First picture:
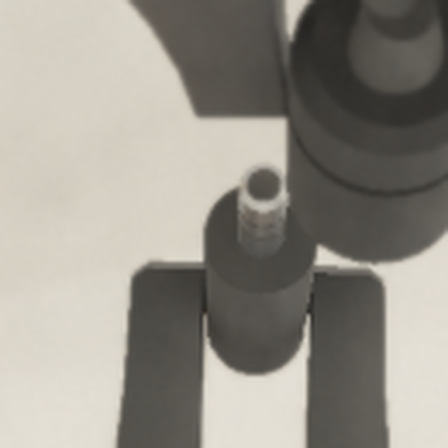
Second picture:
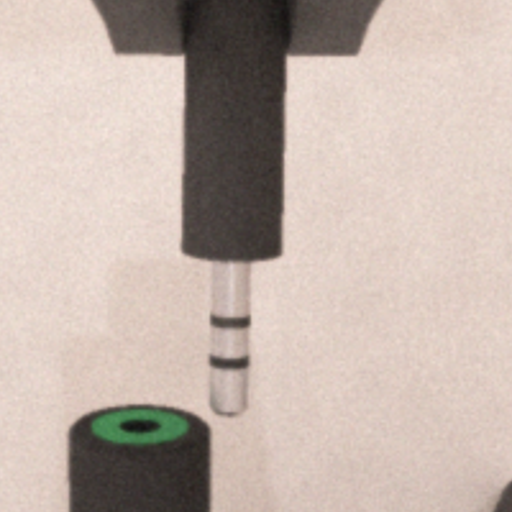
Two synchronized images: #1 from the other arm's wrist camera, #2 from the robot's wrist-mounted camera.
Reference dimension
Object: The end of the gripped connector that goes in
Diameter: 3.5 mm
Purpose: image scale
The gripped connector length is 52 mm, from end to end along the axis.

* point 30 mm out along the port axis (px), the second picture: (140, 85)
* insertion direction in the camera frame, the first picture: [0.02, -0.37, -0.93]
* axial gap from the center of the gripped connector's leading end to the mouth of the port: 1.5 mm
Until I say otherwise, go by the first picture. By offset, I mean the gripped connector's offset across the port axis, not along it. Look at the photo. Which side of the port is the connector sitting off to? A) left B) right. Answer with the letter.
A
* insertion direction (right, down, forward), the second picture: [0.00, 1.00, 0.06]
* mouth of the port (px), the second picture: (139, 426)
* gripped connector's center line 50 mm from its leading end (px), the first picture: (255, 338)
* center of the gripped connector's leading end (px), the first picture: (263, 185)
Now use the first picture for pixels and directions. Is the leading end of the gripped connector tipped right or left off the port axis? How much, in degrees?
right, 1.1°
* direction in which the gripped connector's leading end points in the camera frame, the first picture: [0.04, -0.33, -0.94]
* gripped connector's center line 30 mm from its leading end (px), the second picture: (235, 67)
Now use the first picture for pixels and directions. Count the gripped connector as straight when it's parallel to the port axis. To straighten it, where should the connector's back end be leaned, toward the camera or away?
It should be leaned toward the camera.
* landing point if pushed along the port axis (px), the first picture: (263, 178)
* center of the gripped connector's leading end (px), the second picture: (228, 412)
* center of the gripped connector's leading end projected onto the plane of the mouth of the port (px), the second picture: (228, 428)
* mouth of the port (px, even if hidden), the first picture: (375, 179)
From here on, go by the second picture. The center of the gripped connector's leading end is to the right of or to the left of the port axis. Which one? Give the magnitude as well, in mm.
right, 7.7 mm
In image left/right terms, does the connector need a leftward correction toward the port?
Yes
